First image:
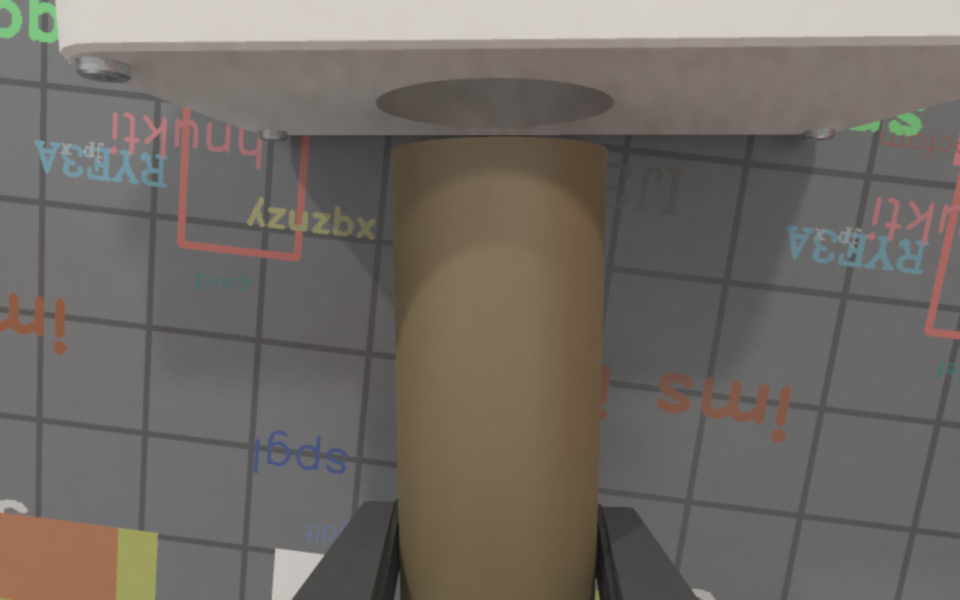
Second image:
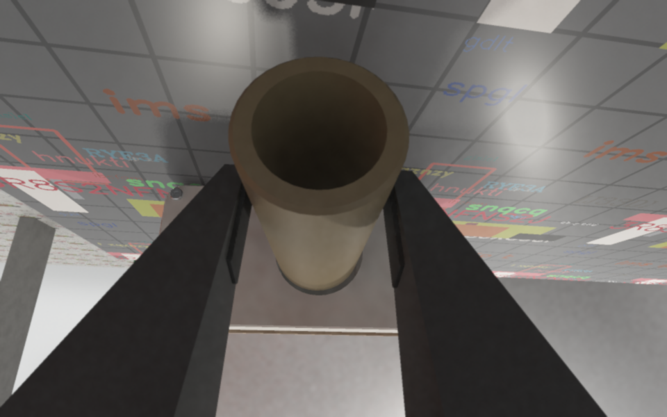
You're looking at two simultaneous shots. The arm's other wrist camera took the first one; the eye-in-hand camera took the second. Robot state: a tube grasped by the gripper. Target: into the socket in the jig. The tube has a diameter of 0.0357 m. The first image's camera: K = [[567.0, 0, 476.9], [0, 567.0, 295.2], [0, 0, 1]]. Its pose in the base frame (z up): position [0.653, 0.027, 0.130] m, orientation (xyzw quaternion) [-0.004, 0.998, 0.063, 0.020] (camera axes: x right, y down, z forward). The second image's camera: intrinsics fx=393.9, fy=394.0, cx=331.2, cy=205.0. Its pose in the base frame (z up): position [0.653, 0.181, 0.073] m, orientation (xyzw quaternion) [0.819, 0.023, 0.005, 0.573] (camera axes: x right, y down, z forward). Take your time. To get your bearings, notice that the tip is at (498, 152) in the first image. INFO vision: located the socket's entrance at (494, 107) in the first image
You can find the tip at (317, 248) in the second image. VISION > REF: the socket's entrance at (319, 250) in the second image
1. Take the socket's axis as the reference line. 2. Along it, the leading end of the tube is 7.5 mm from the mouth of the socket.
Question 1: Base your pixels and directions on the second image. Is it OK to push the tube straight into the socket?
Yes. It's lined up and straight, so slide it straight in.
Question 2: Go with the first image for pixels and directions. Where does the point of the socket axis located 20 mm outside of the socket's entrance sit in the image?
(493, 227)
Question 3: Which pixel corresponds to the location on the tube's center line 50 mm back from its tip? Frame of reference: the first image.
(497, 438)
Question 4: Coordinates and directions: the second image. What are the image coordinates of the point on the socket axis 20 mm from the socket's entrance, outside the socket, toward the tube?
(319, 239)
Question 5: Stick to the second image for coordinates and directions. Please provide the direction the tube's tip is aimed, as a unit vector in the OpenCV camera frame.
[-0.04, 0.34, 0.94]
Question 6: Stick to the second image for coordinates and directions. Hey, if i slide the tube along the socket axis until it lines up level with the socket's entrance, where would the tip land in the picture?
(317, 252)
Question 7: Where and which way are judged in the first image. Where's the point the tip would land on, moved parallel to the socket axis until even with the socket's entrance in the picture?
(499, 106)
